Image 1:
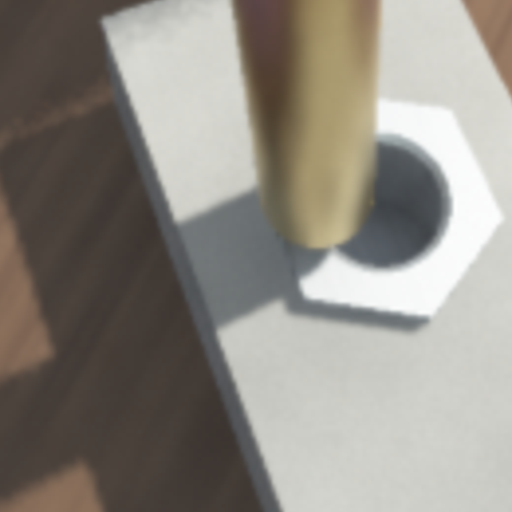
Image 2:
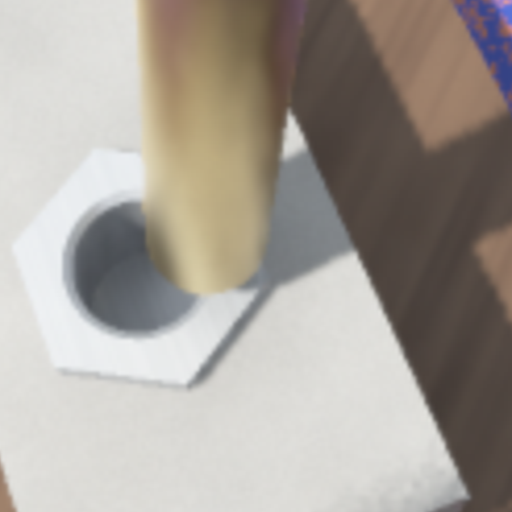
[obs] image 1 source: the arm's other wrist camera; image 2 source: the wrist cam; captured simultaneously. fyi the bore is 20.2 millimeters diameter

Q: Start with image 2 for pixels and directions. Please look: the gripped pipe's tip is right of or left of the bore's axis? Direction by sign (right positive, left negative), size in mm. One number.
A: 10.4
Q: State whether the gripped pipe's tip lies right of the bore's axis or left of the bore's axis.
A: right
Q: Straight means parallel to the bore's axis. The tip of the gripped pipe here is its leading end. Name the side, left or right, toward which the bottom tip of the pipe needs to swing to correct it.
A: right
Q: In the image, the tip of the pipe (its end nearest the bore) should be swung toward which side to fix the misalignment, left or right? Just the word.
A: right
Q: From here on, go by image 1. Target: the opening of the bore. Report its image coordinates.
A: [380, 200]
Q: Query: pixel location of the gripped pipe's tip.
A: [316, 190]
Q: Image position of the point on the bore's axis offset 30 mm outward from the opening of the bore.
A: [397, 129]
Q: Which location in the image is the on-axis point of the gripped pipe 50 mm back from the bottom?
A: [309, 55]
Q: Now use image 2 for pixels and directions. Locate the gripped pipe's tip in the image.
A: [207, 234]
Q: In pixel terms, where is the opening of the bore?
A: [139, 262]
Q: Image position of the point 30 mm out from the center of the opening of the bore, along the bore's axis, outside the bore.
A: [120, 195]
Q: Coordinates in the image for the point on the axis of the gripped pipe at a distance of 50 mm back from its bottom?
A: [214, 102]
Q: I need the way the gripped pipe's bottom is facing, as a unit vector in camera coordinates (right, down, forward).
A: [-0.03, 0.50, 0.86]
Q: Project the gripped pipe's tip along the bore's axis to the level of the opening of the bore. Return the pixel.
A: [209, 251]
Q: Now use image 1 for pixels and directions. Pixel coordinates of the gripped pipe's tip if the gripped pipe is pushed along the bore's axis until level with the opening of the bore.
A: [314, 208]
